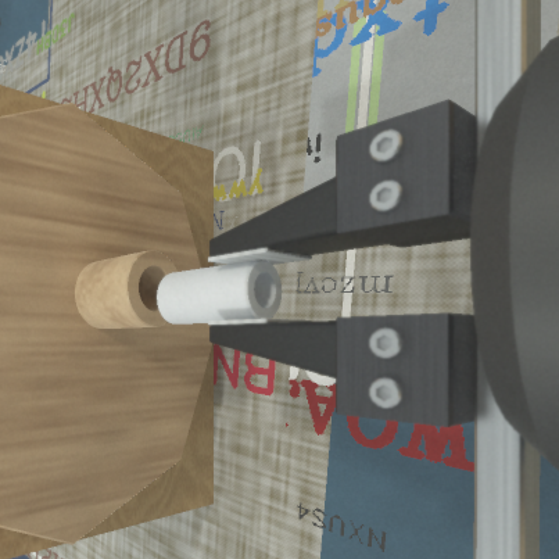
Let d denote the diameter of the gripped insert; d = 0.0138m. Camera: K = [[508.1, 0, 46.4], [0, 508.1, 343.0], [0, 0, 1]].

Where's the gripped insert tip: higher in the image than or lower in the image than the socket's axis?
Lower
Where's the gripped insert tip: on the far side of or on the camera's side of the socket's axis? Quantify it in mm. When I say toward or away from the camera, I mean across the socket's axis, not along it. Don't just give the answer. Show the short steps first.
Tip at (175,298), socket at (155,288)
Gap along the axis ≈ 16.0 mm
Pushed straight in, it lands at (134,302)
Its miss has a component of 22.7 px towards the camera
Scale that way ≈ 2.43 px/mm
Offset = 22.7 / 2.43 = 9.3 mm
Final answer: 9.3 mm to the camera's side
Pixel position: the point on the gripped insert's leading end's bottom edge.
(177,323)
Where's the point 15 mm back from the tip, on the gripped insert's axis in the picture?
(222,294)
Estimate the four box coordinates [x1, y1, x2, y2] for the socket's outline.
[138, 265, 171, 311]
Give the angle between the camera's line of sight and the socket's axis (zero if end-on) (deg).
46
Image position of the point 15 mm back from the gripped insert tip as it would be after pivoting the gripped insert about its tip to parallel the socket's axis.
(222,294)
